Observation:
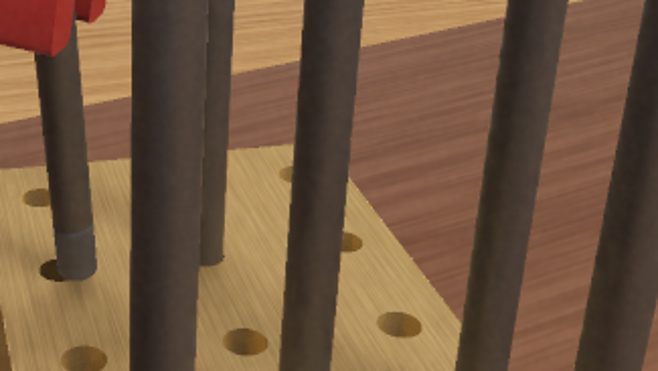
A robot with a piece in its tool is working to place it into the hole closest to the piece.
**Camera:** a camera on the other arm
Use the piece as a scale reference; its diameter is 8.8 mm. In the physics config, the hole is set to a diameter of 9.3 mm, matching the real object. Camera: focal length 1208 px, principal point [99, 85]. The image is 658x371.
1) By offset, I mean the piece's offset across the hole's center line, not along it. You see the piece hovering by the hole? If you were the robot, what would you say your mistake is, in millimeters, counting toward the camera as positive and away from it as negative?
+2 mm
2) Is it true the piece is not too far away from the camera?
Yes
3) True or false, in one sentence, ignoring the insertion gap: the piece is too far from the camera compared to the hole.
False, it is not too far from the camera.
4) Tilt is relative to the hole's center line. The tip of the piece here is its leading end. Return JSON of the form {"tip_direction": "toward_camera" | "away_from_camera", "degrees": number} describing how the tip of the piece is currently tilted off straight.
{"tip_direction": "away_from_camera", "degrees": 8}
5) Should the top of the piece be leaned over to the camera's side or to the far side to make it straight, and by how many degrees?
To the far side, 8 degrees.
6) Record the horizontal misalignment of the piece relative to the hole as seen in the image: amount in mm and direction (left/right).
4 mm right
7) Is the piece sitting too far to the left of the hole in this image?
No
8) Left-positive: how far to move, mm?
4 mm
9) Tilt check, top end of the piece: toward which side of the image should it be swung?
Right
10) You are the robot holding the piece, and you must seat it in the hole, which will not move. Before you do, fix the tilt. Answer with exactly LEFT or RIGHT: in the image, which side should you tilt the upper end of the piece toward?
RIGHT
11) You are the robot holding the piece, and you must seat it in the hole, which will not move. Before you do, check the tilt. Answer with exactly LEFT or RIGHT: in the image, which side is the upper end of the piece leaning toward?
LEFT
